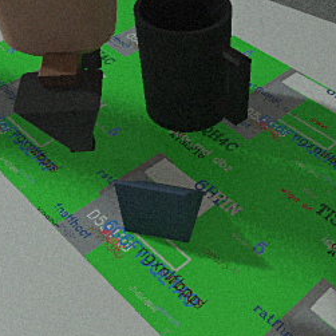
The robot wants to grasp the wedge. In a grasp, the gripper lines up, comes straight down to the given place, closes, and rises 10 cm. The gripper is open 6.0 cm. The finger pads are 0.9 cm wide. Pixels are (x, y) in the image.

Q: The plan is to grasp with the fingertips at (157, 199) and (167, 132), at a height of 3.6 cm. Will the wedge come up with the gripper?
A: No.
